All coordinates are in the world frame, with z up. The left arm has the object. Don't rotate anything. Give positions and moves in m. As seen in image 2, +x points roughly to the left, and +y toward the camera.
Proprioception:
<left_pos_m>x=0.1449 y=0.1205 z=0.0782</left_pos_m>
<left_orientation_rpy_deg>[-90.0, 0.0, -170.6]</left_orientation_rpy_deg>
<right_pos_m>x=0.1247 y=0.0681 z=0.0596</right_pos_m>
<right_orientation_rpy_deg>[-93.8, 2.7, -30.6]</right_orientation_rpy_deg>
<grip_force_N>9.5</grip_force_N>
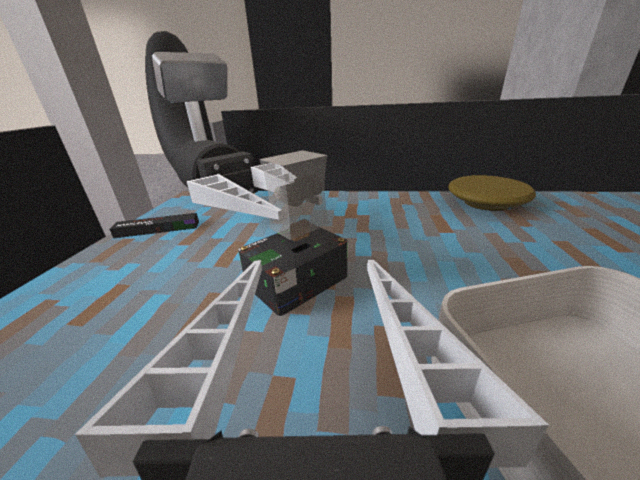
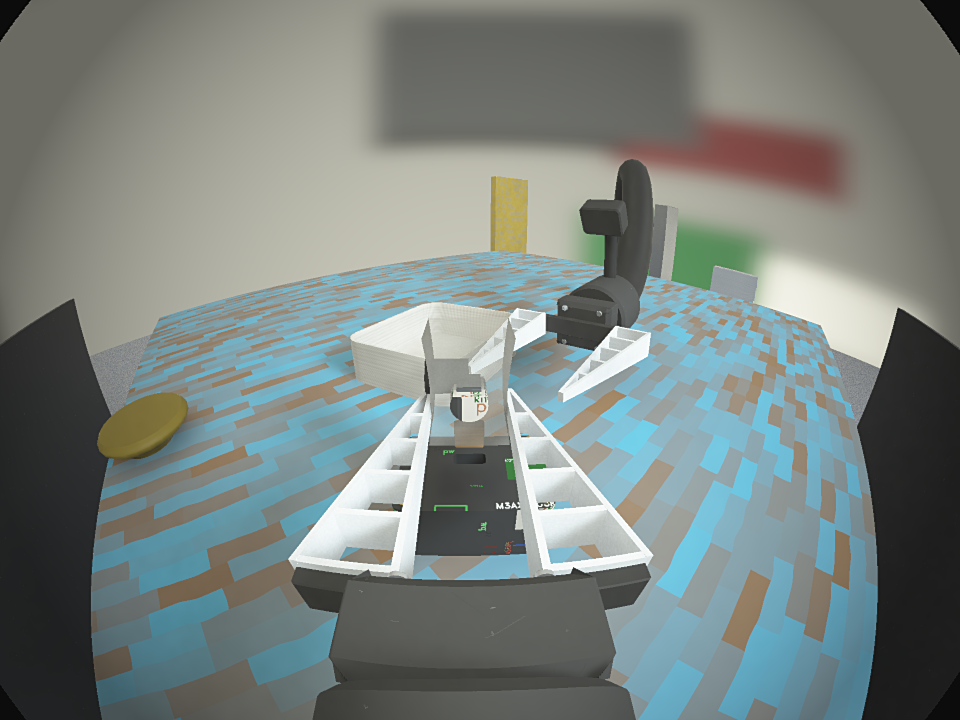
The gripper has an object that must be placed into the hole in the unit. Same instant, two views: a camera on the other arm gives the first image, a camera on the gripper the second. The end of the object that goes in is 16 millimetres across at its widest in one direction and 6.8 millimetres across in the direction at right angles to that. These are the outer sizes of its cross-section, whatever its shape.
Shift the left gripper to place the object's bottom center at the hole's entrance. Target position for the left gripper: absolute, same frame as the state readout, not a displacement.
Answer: x=0.1448 y=0.1205 z=0.0675
